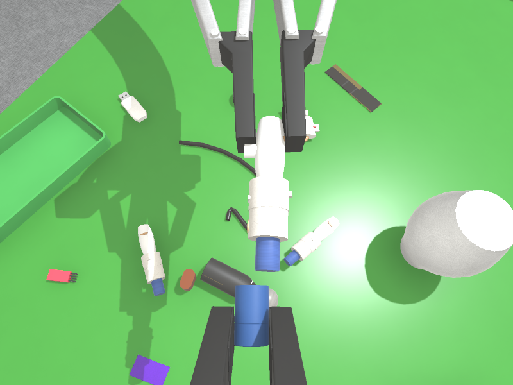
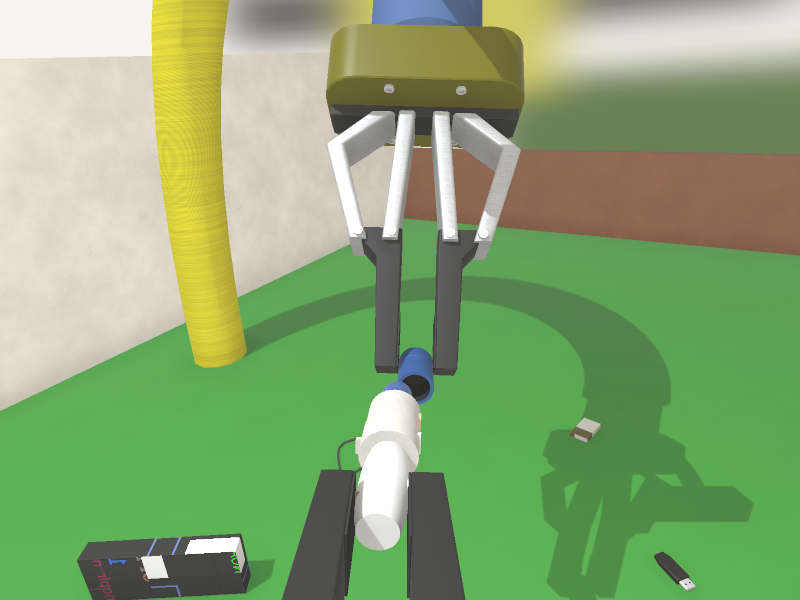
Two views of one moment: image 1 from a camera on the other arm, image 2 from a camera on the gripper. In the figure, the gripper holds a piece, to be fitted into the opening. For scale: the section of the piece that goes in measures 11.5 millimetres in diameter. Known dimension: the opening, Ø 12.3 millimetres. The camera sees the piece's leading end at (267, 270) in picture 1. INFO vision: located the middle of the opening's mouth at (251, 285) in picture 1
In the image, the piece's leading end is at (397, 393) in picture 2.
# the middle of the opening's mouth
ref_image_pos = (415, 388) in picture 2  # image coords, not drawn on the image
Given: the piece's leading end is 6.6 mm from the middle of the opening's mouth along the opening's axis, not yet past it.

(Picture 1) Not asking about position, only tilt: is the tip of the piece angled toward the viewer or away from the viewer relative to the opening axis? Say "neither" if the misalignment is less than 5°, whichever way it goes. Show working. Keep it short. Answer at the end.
Tip at (267, 270)
50 mm back along its center line: (269, 170)
If it were straight, that would be at (266, 170)
The difference has a component of 0.0 px toward the viewer
At about 0.71 px/mm, that's 0.0 / 0.71 = 0.0 mm
Its back end leans asin(0.0 / 50) = 0° that way
=> neither
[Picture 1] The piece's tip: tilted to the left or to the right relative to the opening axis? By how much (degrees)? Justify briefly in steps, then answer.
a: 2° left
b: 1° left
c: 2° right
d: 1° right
Tip at (267, 270)
50 mm back along its center line: (269, 170)
If it were straight, that would be at (266, 170)
The difference has a component of 2.9 px to the right
At about 1.97 px/mm, that's 2.9 / 1.97 = 1.5 mm
Its back end leans asin(1.5 / 50) = 2° that way, so its tip points to the left
=> a
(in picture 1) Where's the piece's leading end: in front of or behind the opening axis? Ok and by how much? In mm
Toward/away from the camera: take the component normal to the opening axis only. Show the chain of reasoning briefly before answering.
Picture 1: tip at (267, 270), opening at (251, 285)
Picture 2: tip at (397, 393), opening at (415, 388)
Let g be the gap along the axis, d the offset away from picture 1's camera, and s the offset to the right in picture 1
s ≈ 7.1 mm
In picture 1 it looks 6.6 mm out along the axis: 1.0 g - 0.04 d = 6.6
In picture 2 it looks 2.3 mm out along the axis: 0.46 g + 0.89 d - 0.02 s = 2.3
Solving: g = 6.6 mm, d = -0.7 mm
=> In front, 0.7 mm
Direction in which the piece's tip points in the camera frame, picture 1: [-0.03, 0.96, -0.29]
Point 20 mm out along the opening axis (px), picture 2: (414, 413)
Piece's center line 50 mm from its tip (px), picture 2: (386, 469)
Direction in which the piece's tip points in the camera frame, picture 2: [0.07, -0.31, 0.95]
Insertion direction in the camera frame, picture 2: [0.04, -0.31, 0.95]
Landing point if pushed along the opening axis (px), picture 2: (398, 386)
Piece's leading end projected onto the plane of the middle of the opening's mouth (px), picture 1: (267, 285)
